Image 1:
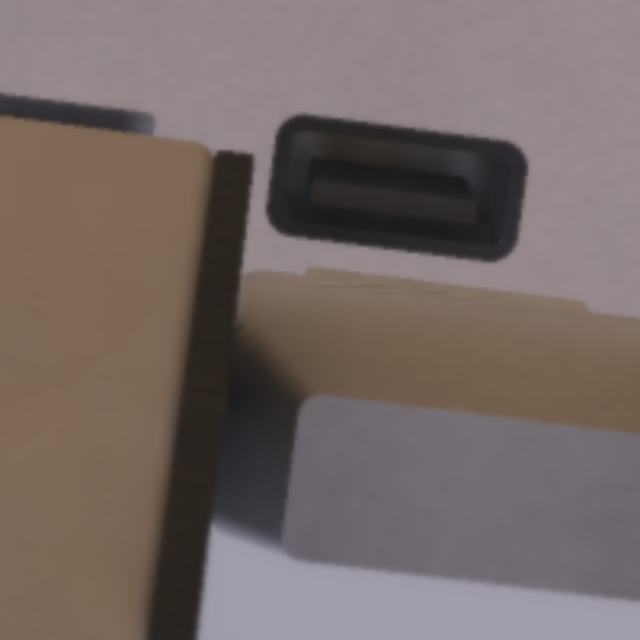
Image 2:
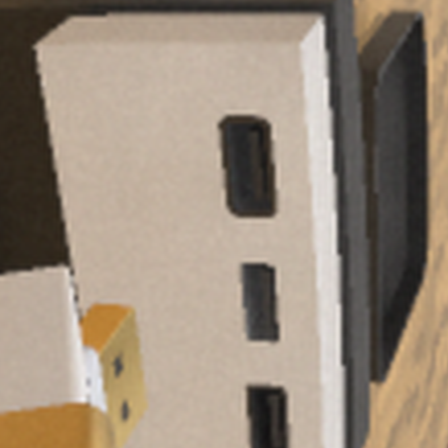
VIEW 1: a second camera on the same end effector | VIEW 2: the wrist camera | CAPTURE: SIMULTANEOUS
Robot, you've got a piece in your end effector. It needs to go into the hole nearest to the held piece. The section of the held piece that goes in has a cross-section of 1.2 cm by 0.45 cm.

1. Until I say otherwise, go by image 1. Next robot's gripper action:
It's lined up and straight, so slide it straight in.
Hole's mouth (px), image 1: (397, 188)
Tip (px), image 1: (440, 335)
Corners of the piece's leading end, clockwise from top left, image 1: (306, 264), (588, 300), (573, 405), (291, 369)
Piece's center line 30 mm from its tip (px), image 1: (491, 497)
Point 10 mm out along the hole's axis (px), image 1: (404, 212)
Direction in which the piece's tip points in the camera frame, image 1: [-0.07, -0.10, 0.99]
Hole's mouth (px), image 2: (248, 167)
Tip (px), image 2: (121, 355)
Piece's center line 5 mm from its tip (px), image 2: (102, 382)
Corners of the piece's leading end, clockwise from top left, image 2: (92, 301), (135, 305), (148, 407), (108, 402)
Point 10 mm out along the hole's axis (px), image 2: (227, 199)
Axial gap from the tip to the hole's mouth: 47.1 mm
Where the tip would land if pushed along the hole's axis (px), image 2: (249, 167)
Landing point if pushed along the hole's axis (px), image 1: (396, 190)
